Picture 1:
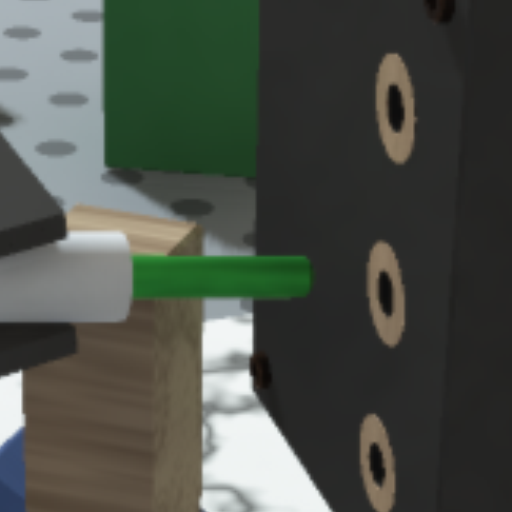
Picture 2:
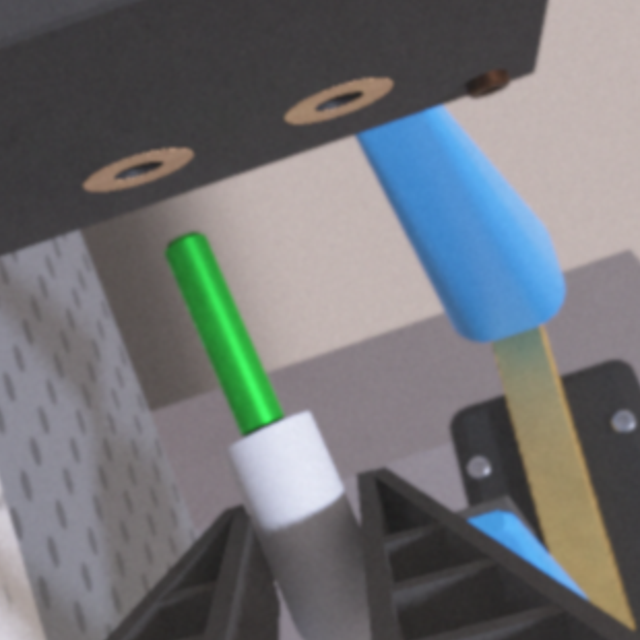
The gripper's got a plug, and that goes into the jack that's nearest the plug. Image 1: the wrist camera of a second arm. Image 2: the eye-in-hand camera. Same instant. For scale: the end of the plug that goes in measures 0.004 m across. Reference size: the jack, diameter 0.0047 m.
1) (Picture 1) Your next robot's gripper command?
Tilt the plug's rear end 5.7° down in the image and 2.7° away from the camera, pivoting on its tip. Shift the plug 2.4 mm down in the image. Then guide it straight in.
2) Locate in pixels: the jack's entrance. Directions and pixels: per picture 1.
(386, 293)
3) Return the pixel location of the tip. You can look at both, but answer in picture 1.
(309, 276)
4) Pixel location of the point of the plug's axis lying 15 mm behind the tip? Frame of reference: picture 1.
(153, 277)
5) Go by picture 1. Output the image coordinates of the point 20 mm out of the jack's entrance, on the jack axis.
(181, 317)
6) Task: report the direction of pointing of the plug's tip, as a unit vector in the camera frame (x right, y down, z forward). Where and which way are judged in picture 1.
[0.89, -0.02, 0.45]
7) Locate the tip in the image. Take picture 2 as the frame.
(182, 238)
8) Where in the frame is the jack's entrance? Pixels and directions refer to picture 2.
(138, 169)
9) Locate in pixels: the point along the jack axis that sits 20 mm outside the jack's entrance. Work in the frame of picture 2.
(204, 387)
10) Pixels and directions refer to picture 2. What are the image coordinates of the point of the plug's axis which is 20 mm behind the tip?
(275, 454)
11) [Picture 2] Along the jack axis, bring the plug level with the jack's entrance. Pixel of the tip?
(158, 159)
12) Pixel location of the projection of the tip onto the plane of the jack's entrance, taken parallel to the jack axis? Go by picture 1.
(382, 268)
